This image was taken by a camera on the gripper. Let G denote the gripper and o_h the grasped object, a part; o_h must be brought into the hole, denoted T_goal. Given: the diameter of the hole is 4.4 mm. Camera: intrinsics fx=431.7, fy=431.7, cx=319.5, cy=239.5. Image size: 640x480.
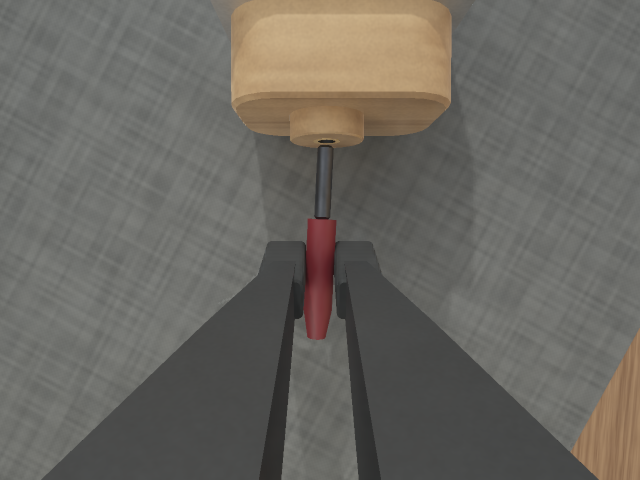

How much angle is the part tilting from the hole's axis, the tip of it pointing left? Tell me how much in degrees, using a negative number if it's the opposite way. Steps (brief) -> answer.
Tip at [325, 145]
30 mm back along its center line: [319, 267]
If it were straight, that would be at [325, 268]
The difference has a component of 5.9 px left
At about 4.04 px/mm, that's 5.9 / 4.04 = 1.5 mm
Its tail end leans asin(1.5 / 30) = 3° that way, so its tip points right
Answer: -3

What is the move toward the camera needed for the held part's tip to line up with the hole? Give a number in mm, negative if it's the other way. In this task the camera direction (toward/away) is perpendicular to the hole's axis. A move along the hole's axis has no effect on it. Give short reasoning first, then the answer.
Tip at [325, 145], hole at [326, 141]
Gap along the axis ≈ 1.2 mm
Pushed straight in, it lands at [325, 140]
Its miss has a component of 0.6 px toward the camera
Scale that way ≈ 0.83 px/mm
Offset = 0.6 / 0.83 = 0.7 mm
Answer: -0.7

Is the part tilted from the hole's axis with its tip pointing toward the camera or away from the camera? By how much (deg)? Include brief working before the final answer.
If it were straight, the part would be seen about 79° from end-on
It's seen about 81° from end-on
Its tail end leans 81 - 79 = 2° away from the camera, so its tip points toward the camera
Answer: Toward, 2°

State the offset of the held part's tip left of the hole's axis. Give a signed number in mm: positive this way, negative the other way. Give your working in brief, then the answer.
Tip at [325, 145], hole at [326, 141]
Gap along the axis ≈ 1.2 mm
Pushed straight in, it lands at [325, 140]
Its miss has a component of 1.0 px left
Scale that way ≈ 4.08 px/mm
Offset = 1.0 / 4.08 = 0.2 mm
Answer: 0.2

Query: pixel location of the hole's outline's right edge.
[335, 141]

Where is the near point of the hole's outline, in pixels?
[326, 139]

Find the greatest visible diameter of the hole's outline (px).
18 px

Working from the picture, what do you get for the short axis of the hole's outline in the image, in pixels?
4 px

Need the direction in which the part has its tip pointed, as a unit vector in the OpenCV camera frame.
[0.05, -1.00, -0.06]

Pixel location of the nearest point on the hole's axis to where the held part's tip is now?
[326, 146]
